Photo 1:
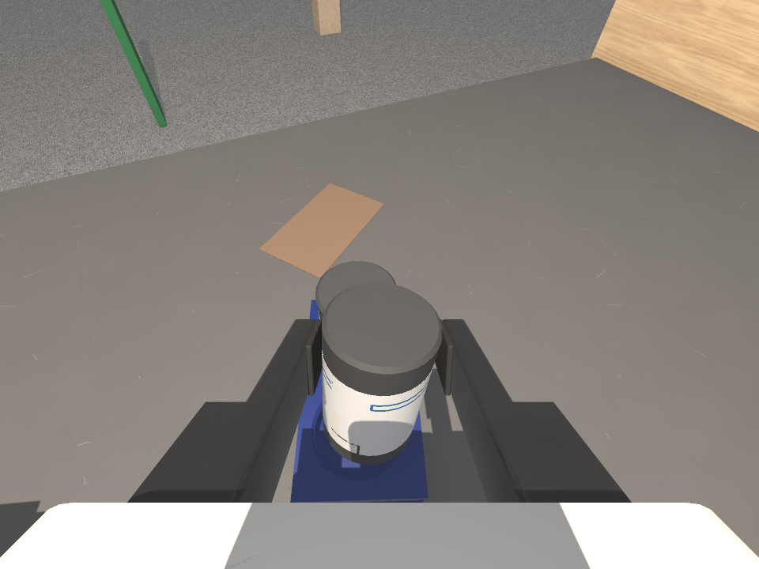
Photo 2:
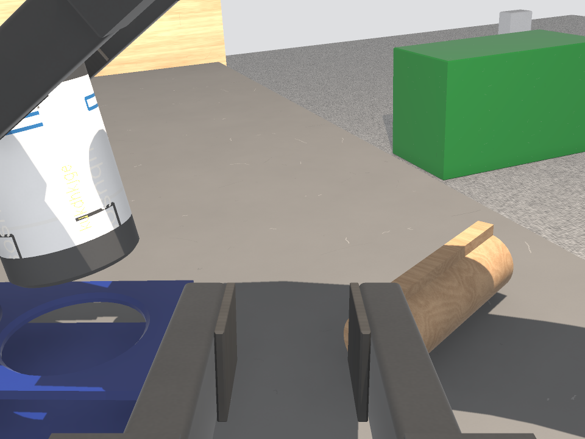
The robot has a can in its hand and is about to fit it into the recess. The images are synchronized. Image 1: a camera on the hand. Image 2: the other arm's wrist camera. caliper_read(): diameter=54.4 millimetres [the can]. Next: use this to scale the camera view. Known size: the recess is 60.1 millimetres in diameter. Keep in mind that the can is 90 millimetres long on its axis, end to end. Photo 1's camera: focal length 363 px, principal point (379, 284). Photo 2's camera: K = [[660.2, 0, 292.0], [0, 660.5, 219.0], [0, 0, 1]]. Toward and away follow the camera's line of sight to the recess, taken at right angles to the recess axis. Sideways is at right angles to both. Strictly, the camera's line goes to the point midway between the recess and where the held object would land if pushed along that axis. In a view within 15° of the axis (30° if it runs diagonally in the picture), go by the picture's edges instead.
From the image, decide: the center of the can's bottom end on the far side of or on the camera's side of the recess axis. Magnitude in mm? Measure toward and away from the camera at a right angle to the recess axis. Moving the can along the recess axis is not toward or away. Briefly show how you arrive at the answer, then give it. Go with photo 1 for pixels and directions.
Photo 1: leading end at (368, 420), recess at (358, 428)
Photo 2: leading end at (76, 260), recess at (74, 329)
Let g be the gap along the axis, d the offset away from photo 1's camera, and s the offset to the right in photo 1
s ≈ 6.3 mm
In photo 1 it looks 4.0 mm out along the axis: 0.29 g + 0.96 d - 0.04 s = 4.0
In photo 2 it looks 27.7 mm out along the axis: 0.87 g + 0.22 d + 0.45 s = 27.7
Solving: g = 29.7 mm, d = -4.6 mm
=> camera's side, 4.6 mm
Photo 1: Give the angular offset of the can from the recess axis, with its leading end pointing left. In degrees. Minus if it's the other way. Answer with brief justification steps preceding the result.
Leading end at (368, 420)
50 mm back along its center line: (375, 372)
If it were straight, that would be at (368, 387)
The difference has a component of 7.9 px right
At about 1.96 px/mm, that's 7.9 / 1.96 = 4.0 mm
Its rear end leans asin(4.0 / 50) = 5° that way, so its leading end points left
=> 5
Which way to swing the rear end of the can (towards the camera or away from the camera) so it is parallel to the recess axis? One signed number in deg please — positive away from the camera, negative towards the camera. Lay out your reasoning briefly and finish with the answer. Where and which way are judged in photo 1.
If it were straight, the can would be seen about 18° from end-on
It's seen about 28° from end-on
Its rear end leans 28 - 18 = 10° away from the camera, so its leading end points towards the camera
=> -10
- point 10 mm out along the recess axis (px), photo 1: (358, 423)
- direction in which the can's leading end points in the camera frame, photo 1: [-0.10, 0.74, 0.66]
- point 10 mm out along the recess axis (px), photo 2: (69, 309)
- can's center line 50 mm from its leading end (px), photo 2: (36, 145)
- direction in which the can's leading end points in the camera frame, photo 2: [0.22, 0.93, 0.30]
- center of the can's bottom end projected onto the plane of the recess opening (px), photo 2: (89, 321)
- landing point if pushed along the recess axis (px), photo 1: (368, 434)
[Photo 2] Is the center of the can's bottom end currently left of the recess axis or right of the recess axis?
right
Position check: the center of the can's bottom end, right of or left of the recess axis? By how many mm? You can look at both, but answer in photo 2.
right, 6.8 mm
